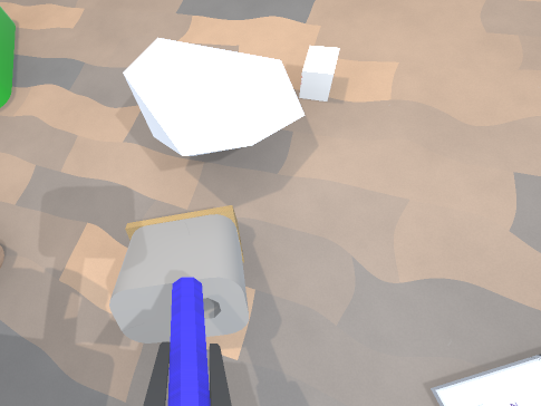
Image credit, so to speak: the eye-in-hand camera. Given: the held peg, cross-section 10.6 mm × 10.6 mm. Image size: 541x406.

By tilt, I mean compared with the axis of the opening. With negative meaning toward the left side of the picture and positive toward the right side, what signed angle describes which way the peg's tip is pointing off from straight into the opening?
-4.6°
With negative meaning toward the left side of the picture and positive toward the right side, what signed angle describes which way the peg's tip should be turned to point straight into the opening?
+4.6°
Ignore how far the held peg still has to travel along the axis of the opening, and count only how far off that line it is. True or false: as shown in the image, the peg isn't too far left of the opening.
False
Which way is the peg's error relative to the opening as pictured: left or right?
Left
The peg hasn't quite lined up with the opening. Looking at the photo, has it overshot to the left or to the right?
It has overshot to the left.
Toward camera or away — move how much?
19.2 mm away from the camera.
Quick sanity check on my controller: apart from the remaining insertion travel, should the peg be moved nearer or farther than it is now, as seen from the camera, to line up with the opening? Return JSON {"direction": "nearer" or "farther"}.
{"direction": "farther"}
